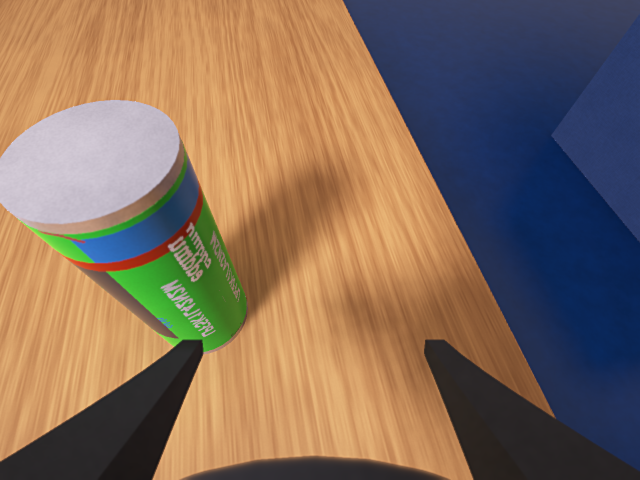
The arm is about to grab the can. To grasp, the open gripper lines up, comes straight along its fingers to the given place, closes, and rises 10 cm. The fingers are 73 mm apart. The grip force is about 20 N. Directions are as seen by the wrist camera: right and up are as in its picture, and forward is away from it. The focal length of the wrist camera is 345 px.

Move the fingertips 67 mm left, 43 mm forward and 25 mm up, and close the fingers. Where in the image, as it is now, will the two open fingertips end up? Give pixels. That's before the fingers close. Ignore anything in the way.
(87, 260) and (249, 261)

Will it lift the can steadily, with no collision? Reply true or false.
true
